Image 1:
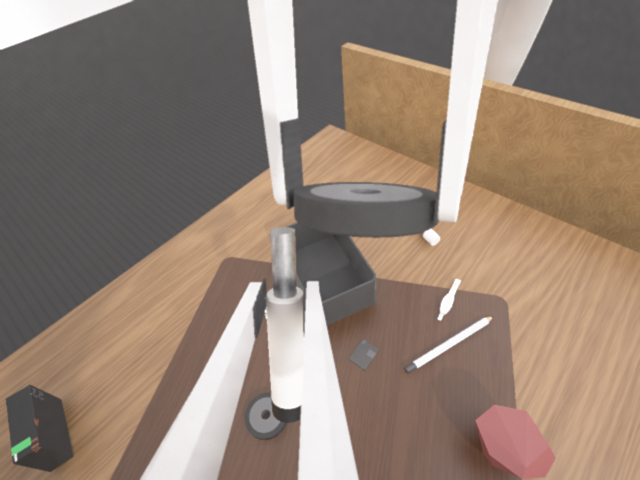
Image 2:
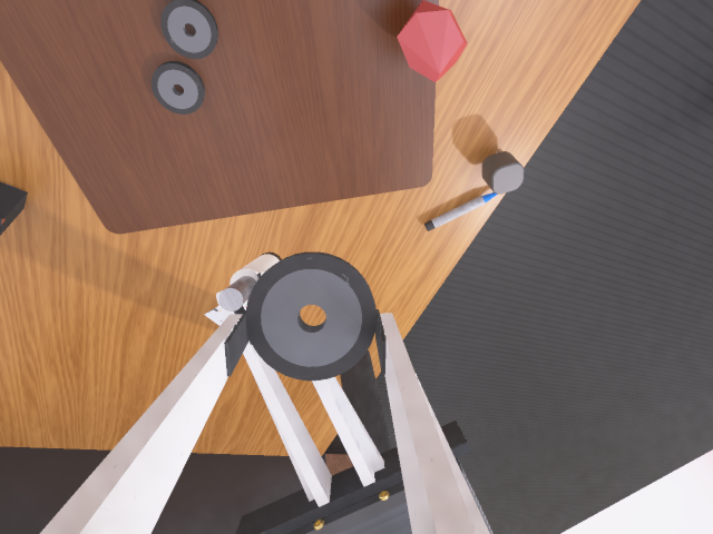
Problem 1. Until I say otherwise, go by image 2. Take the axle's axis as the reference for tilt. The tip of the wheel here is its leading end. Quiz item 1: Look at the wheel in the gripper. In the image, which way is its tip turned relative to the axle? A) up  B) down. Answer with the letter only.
B
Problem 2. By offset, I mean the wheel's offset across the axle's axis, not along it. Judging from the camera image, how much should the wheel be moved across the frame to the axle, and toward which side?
34.0 mm toward the left
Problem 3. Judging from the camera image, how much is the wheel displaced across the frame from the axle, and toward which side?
34.0 mm toward the right
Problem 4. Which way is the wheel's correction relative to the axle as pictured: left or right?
Left
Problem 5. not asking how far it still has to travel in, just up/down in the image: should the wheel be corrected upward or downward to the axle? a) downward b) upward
b
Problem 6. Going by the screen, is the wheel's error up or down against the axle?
The error is down on the screen.
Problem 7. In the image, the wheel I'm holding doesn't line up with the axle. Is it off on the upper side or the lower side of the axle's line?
lower
